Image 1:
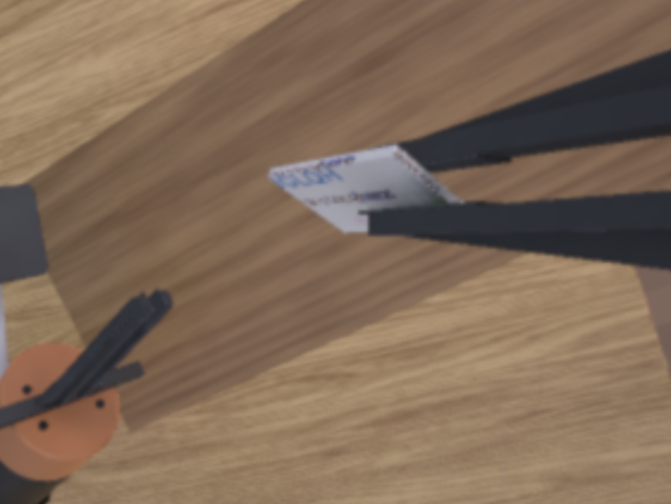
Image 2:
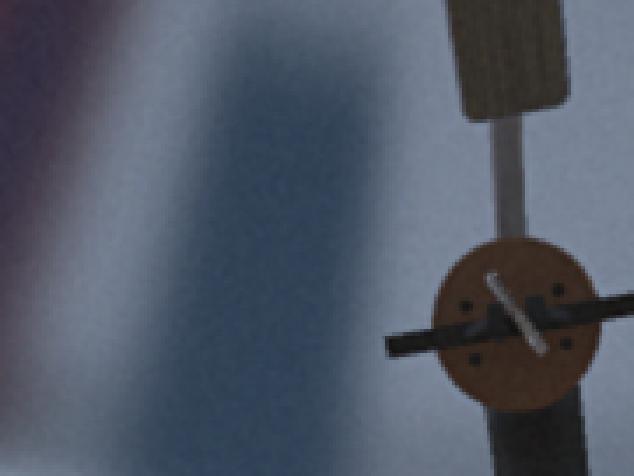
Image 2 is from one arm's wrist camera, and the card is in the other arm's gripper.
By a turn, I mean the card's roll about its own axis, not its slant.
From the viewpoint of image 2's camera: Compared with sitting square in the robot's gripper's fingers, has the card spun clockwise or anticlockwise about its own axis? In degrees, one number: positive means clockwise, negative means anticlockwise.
-27

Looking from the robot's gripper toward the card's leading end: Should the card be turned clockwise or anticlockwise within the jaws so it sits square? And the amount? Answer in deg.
27 deg anticlockwise

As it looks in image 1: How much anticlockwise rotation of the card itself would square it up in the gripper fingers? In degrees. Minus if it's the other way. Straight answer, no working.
+27

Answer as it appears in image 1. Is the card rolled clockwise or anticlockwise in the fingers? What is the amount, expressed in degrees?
27 deg clockwise
